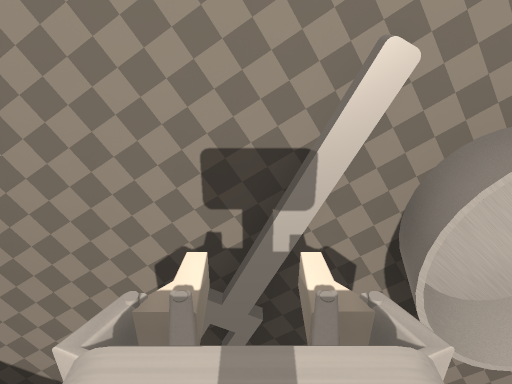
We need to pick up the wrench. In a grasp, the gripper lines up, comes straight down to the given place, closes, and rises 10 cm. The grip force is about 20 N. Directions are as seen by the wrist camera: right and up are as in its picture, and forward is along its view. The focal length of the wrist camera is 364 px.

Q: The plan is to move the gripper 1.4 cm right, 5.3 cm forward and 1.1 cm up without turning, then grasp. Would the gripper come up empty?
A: No
